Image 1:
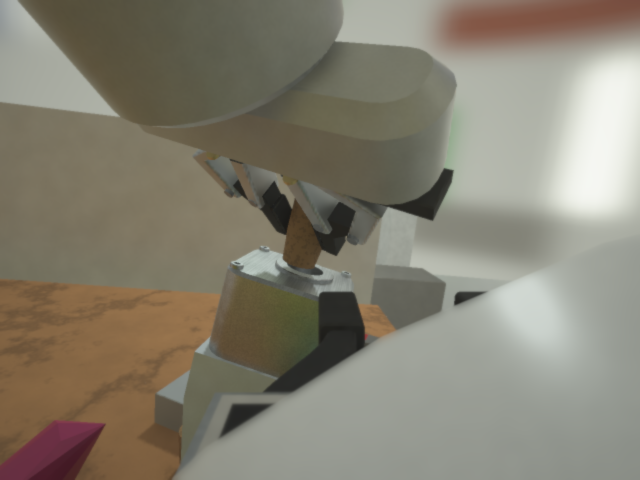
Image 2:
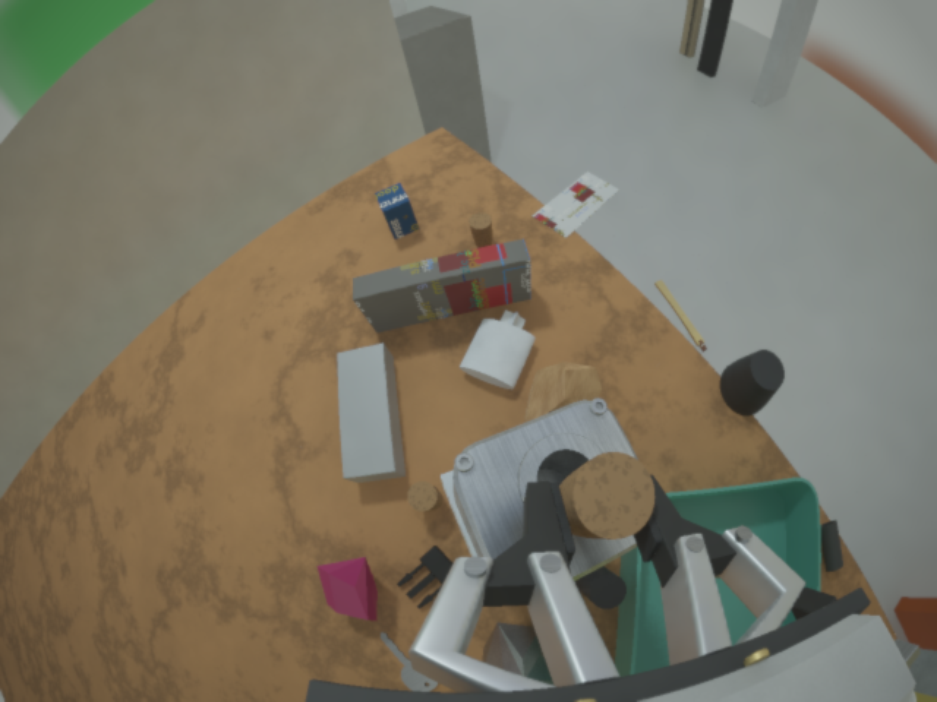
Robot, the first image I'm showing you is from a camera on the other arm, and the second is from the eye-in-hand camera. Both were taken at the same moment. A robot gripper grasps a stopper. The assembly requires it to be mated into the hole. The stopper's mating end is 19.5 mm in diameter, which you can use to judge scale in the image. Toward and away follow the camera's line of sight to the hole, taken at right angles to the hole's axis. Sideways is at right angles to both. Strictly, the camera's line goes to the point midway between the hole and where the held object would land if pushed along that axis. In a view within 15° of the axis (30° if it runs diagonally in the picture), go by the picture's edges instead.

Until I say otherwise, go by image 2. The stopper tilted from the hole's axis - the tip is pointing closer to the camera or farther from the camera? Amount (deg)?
Closer, 0.8°
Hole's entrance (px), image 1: [305, 267]
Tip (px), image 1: [298, 262]
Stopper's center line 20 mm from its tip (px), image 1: [310, 223]
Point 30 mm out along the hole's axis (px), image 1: [321, 212]
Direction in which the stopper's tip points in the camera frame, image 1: [-0.29, 0.93, 0.21]
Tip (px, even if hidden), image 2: [574, 507]
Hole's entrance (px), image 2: [567, 479]
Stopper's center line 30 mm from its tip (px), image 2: [614, 495]
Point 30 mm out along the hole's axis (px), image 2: [598, 456]
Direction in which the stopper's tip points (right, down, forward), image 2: [-0.06, 0.45, 0.89]
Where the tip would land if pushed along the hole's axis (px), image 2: [571, 509]
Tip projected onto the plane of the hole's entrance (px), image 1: [296, 270]

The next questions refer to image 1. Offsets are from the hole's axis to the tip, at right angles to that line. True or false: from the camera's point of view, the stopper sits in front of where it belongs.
True

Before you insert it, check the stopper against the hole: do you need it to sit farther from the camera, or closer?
Farther
